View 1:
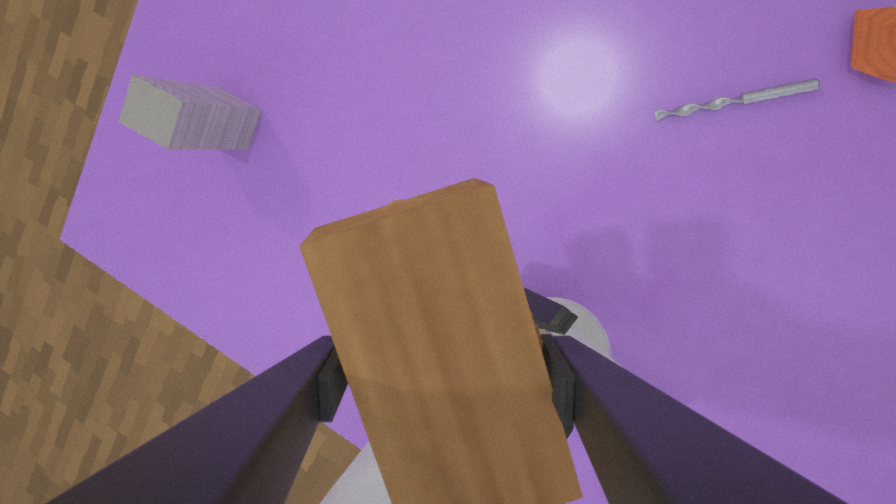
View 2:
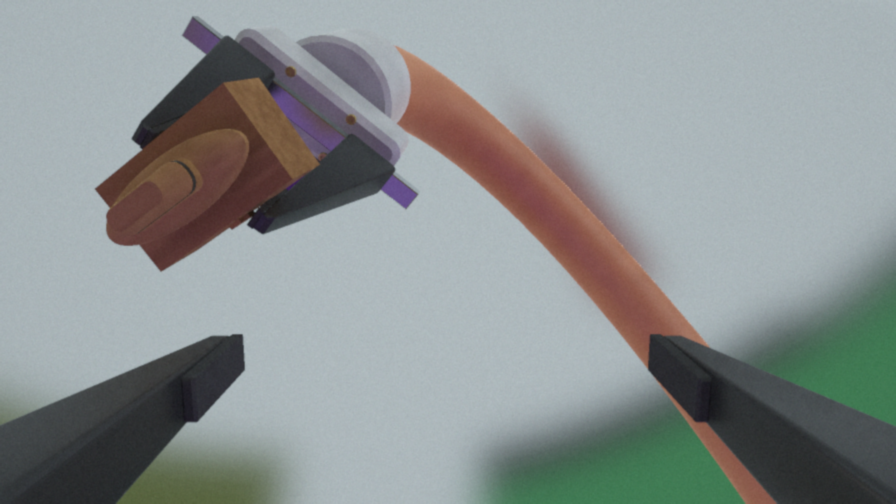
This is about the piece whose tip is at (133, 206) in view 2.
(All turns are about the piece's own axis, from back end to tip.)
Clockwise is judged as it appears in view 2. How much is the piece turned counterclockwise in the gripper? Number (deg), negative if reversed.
-17
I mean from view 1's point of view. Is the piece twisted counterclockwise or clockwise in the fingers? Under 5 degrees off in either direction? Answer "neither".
Counterclockwise
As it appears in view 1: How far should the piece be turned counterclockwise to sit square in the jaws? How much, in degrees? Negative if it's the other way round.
-17
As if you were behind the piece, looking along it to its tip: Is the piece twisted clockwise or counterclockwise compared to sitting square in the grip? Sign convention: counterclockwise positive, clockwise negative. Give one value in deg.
17
